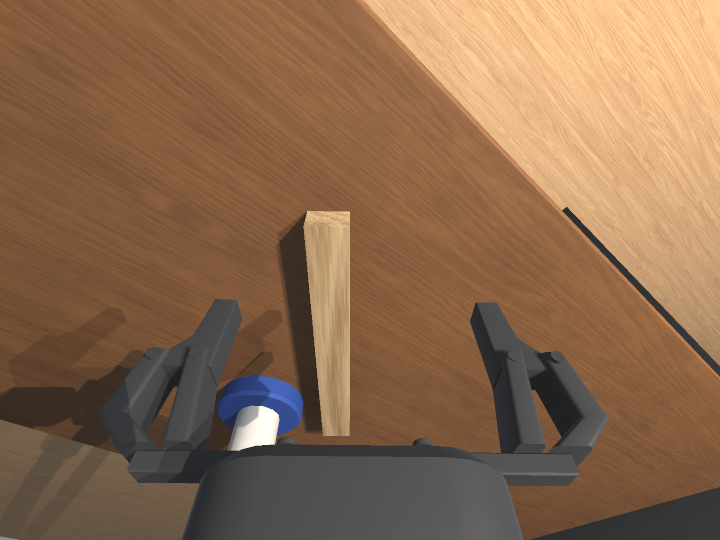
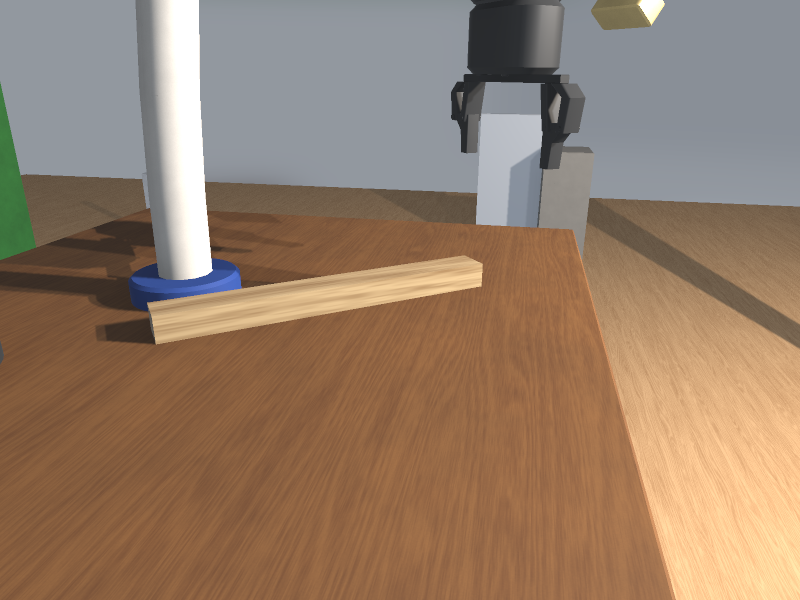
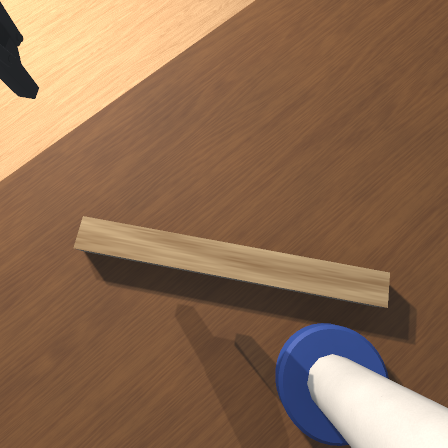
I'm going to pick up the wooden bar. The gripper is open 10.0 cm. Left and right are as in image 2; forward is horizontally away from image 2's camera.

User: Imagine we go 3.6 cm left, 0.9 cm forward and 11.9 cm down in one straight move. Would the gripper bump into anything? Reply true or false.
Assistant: true
